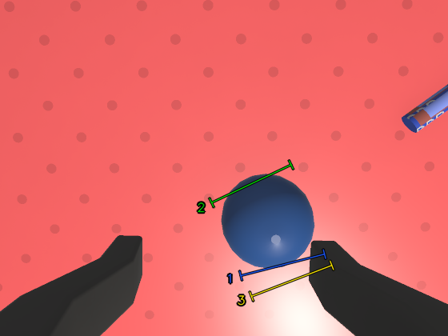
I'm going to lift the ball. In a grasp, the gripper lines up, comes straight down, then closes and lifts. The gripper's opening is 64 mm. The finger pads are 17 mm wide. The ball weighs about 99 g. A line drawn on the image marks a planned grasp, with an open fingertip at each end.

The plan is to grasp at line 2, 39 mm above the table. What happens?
It slips out as the fingers close.
